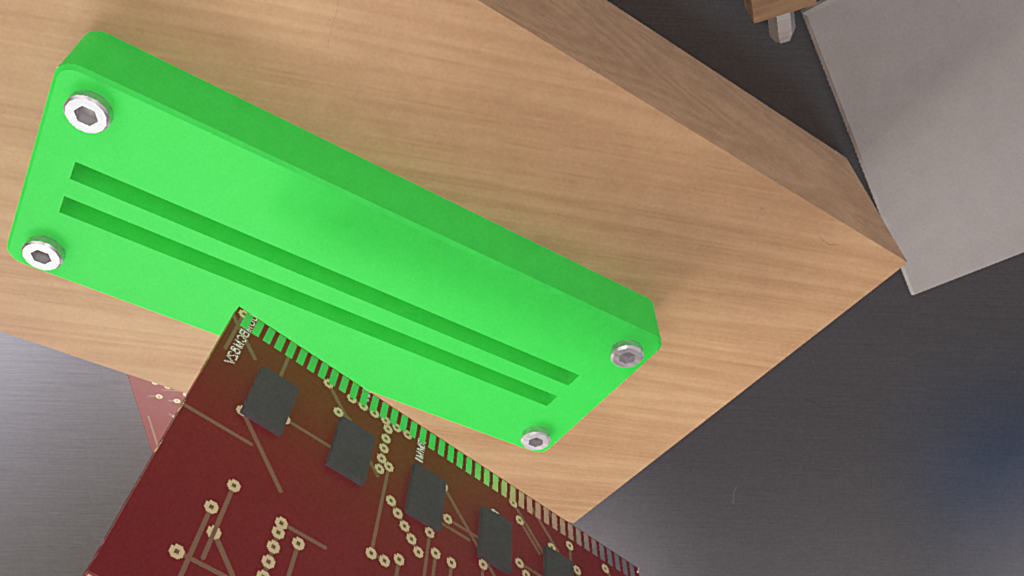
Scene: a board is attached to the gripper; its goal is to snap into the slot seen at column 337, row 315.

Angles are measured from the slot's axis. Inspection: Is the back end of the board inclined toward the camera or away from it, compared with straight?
The back end is inclined 11.2° toward the camera.
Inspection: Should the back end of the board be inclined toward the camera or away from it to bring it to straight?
The back end should be inclined 11.2° away from the camera.
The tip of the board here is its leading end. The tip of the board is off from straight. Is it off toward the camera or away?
away
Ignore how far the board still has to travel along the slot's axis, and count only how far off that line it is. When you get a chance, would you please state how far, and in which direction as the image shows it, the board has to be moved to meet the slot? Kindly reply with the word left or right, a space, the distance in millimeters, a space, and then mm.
left 23 mm
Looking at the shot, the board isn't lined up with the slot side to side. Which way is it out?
Right
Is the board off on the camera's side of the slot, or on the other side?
the other side
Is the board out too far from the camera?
Yes
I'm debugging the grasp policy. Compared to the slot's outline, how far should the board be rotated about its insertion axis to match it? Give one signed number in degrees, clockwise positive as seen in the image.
-9.0°
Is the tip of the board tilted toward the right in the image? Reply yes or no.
yes
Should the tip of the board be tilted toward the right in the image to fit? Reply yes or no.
no
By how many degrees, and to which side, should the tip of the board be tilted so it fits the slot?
3.7° to the left
